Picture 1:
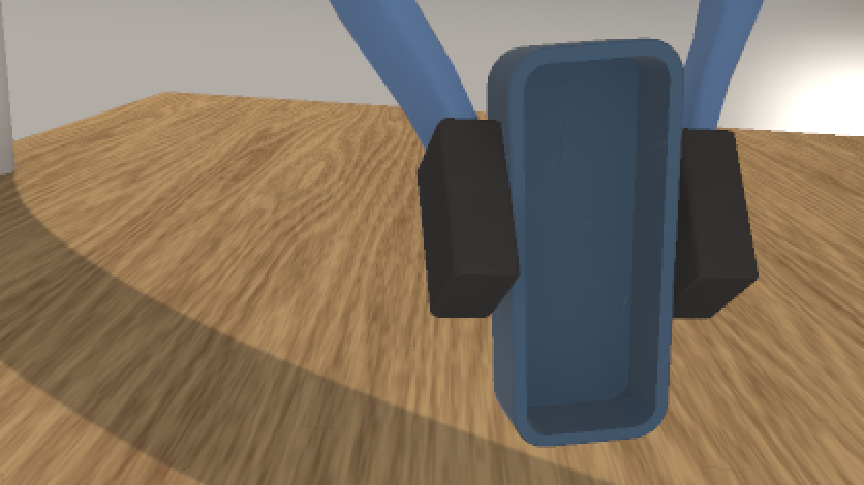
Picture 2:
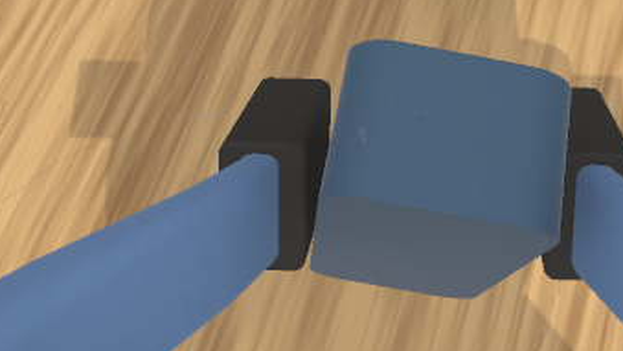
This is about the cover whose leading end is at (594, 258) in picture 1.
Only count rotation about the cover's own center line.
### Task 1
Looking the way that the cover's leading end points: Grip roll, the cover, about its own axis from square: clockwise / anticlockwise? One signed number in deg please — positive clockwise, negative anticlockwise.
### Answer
7

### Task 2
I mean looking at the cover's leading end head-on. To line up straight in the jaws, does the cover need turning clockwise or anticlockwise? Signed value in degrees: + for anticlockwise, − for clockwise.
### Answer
-7
